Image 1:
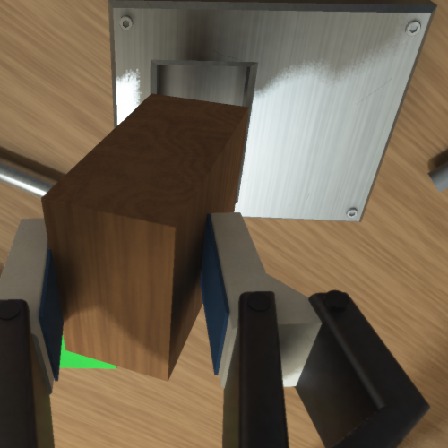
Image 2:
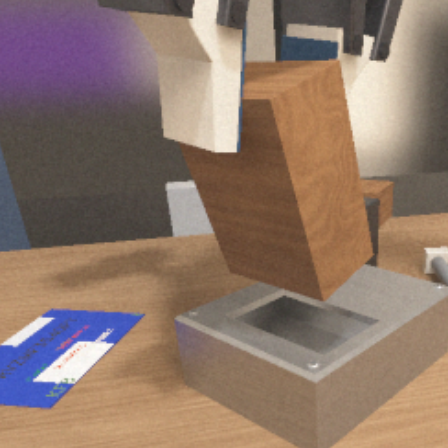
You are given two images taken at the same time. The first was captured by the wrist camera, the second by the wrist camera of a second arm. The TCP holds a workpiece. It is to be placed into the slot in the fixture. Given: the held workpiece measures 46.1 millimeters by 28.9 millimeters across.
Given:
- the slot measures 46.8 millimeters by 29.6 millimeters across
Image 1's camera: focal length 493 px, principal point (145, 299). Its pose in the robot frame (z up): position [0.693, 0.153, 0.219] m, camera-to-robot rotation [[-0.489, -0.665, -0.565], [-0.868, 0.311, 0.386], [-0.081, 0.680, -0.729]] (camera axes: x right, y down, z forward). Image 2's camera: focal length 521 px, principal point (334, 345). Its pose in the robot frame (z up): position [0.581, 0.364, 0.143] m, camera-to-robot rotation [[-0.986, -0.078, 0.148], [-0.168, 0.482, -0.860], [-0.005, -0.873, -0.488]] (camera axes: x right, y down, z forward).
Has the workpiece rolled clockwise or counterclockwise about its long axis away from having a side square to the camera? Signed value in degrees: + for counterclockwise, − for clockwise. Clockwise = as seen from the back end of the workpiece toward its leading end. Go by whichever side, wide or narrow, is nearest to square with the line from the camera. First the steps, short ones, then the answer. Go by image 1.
Across its leading end, its midline runs from (150, 166) to (238, 182)
Square to the camera, that would run from (155, 147) to (231, 199)
So it's rolled about 27° counterclockwise
Answer: 27
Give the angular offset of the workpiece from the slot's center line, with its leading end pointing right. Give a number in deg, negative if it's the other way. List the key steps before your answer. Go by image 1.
Leading end at (193, 173)
50 mm back along its center line: (133, 265)
If it were straight, that would be at (191, 275)
The difference has a component of 58.4 px left
At about 4.09 px/mm, that's 58.4 / 4.09 = 14.3 mm
Its back end leans asin(14.3 / 50) = 17° that way, so its leading end points right
Answer: 17
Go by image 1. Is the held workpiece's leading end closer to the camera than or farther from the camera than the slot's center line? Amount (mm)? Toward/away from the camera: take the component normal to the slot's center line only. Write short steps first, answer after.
Image 1: leading end at (193, 173), slot at (198, 138)
Image 2: leading end at (299, 264), slot at (301, 317)
Let g be the gap along the axis, d the offset away from image 1's camera, and s the offset to the right in image 1
s ≈ -1.4 mm
In image 1 it looks 10.6 mm out along the axis: 0.42 g + 0.91 d + 0.01 s = 10.6
In image 2 it looks 19.6 mm out along the axis: 0.9 g - 0.28 d + 0.34 s = 19.6
Solving: g = 22.7 mm, d = 1.2 mm
Answer: Farther, 1.2 mm
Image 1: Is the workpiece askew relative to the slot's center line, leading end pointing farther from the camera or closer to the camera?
Farther
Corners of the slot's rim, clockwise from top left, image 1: (156, 66), (250, 68), (233, 198), (155, 195)
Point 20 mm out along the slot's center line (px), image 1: (198, 166)
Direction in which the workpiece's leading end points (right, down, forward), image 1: [0.36, -0.62, 0.69]
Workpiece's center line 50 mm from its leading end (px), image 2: (260, 126)
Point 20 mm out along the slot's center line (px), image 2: (299, 269)
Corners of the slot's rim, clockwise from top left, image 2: (232, 314), (284, 291), (372, 321), (323, 351)
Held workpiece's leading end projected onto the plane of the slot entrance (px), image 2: (301, 319)
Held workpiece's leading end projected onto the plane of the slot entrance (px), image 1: (194, 141)
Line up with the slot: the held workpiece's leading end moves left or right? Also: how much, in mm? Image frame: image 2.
Left, 0.1 mm
